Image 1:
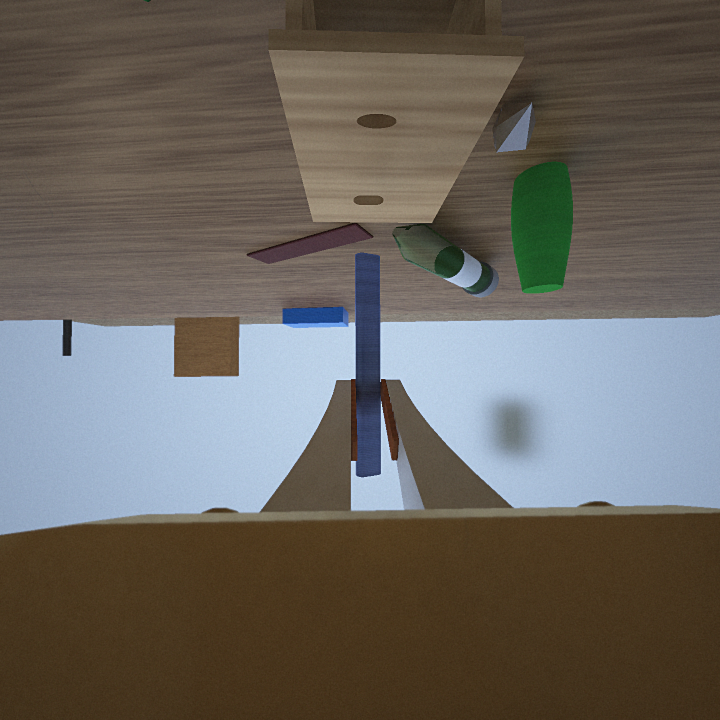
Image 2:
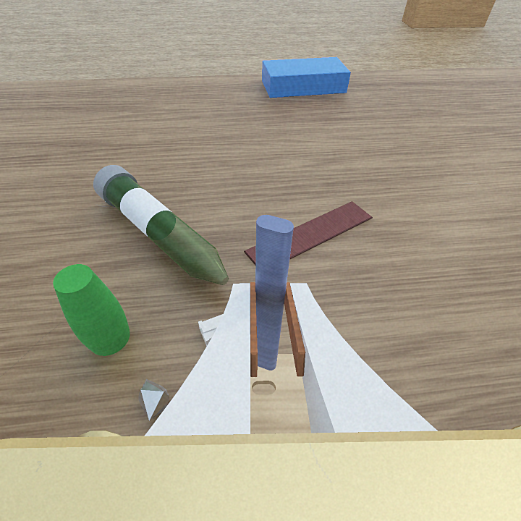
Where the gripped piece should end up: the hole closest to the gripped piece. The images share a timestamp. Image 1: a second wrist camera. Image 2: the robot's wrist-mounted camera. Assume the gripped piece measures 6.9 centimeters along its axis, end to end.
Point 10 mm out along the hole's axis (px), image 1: (368, 231)
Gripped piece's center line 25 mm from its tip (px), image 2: (267, 328)
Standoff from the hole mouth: 17 mm
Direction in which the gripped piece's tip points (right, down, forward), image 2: [-0.02, 0.66, 0.75]
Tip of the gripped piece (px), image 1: (367, 256)

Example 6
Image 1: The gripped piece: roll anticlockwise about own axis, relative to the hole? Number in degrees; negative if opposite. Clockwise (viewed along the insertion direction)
-22

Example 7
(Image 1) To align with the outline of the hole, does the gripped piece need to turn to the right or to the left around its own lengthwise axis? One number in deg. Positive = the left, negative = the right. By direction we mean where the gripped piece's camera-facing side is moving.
22

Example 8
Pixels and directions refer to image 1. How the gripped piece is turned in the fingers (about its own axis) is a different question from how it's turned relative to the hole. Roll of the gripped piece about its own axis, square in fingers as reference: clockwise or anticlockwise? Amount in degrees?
22° clockwise
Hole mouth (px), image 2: (263, 387)
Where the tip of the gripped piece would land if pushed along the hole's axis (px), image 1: (367, 204)

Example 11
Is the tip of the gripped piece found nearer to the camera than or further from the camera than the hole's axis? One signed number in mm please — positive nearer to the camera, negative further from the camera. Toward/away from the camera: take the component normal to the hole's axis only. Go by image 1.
-3

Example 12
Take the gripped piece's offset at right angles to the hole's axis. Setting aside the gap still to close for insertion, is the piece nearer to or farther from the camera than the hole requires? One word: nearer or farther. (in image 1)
farther
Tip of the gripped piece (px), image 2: (265, 362)

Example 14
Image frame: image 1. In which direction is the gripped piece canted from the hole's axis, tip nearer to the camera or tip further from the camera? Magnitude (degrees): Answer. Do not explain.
0°
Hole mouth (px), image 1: (368, 200)
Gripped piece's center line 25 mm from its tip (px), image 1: (367, 333)

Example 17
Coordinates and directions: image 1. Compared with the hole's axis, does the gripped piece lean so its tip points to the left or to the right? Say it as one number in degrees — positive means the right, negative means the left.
0
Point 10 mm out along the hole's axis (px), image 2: (264, 377)
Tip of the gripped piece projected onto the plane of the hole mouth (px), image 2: (264, 381)
